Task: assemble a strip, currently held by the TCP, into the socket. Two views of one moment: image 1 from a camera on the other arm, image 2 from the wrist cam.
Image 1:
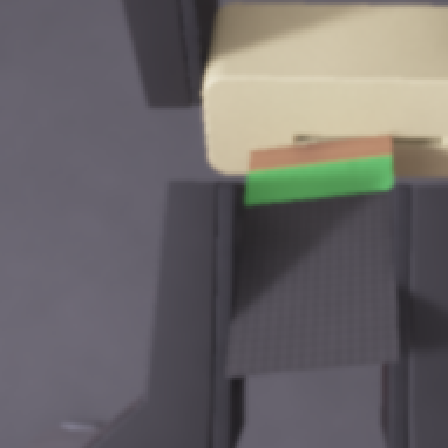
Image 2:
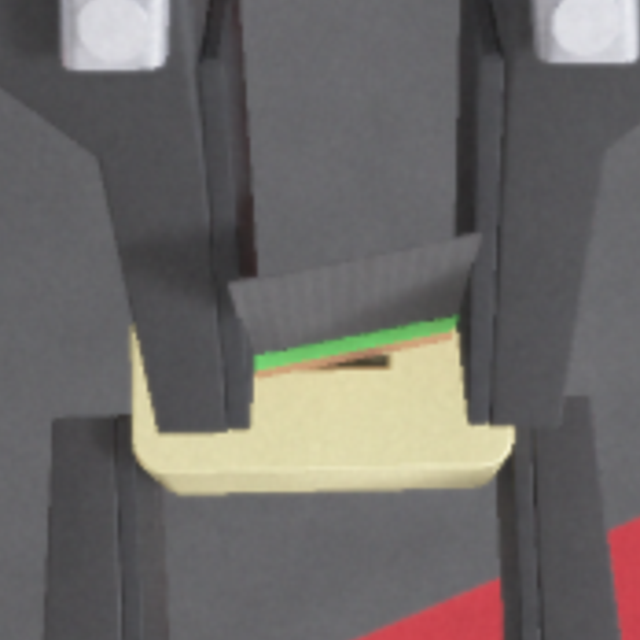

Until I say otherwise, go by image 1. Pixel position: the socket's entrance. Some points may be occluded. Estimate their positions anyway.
(370, 141)
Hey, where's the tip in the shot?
(320, 143)
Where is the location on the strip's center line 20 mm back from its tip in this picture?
(315, 260)
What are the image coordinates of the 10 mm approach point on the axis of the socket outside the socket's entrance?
(371, 196)
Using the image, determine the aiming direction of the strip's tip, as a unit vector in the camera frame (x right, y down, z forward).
[0.01, -0.68, 0.74]
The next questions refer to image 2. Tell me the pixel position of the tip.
(354, 357)
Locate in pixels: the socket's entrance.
(285, 362)
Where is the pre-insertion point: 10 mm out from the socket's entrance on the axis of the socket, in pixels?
(279, 339)
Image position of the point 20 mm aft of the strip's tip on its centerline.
(354, 307)
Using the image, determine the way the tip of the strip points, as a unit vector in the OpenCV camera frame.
[-0.03, 0.10, 0.99]
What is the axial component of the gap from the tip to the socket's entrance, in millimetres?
0.2
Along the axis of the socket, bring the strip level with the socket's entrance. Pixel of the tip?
(354, 358)
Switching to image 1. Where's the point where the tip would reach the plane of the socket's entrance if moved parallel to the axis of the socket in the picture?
(320, 142)
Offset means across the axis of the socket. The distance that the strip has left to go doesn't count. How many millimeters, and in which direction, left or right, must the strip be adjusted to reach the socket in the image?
6.4 mm, right
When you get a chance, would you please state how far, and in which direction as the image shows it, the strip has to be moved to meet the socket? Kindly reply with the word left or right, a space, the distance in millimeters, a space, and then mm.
right 6.4 mm
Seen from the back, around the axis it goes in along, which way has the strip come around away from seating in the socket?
Counterclockwise
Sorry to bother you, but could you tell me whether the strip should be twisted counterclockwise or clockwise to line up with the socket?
Clockwise
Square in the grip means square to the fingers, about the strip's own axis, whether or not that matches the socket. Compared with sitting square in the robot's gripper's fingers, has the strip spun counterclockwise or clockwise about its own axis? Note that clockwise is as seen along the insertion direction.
counterclockwise
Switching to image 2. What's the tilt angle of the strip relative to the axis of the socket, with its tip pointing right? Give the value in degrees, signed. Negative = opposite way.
0
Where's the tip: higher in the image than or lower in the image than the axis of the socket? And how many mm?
0.4 mm higher
